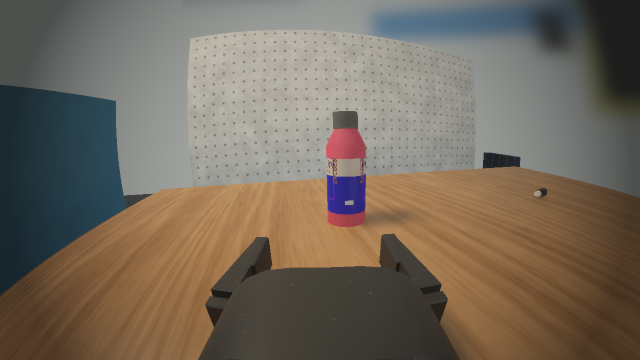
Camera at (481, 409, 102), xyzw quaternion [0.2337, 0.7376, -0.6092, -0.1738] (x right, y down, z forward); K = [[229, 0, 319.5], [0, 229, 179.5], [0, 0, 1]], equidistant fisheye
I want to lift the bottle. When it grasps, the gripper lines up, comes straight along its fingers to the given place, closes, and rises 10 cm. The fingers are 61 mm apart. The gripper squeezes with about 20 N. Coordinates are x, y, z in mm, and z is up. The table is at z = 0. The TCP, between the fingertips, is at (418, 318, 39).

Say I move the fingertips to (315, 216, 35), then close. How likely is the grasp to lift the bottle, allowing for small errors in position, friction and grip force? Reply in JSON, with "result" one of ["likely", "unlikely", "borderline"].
{"result": "likely"}
